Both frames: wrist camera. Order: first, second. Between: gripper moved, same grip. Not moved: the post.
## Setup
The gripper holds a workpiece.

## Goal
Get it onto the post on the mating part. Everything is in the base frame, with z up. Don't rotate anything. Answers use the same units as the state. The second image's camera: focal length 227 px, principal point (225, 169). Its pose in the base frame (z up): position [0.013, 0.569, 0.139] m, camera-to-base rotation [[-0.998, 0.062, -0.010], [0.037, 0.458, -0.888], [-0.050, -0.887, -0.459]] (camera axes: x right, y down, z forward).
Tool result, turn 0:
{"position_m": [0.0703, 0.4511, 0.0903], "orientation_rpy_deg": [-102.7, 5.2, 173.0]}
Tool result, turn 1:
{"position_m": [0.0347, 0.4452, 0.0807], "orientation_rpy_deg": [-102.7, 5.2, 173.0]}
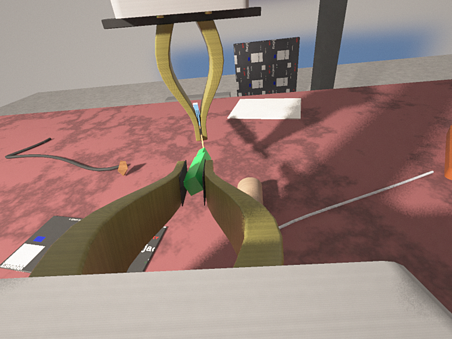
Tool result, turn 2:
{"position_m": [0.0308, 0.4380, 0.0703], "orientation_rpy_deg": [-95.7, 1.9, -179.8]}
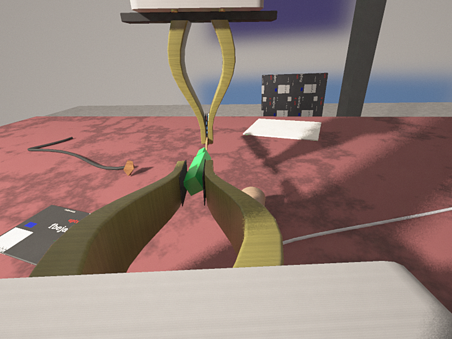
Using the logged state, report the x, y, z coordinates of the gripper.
[0.0308, 0.4380, 0.0703]
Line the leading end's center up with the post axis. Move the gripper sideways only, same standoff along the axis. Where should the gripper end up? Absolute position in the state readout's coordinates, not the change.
[0.0308, 0.4380, 0.0703]
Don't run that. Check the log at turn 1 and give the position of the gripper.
[0.0347, 0.4452, 0.0807]
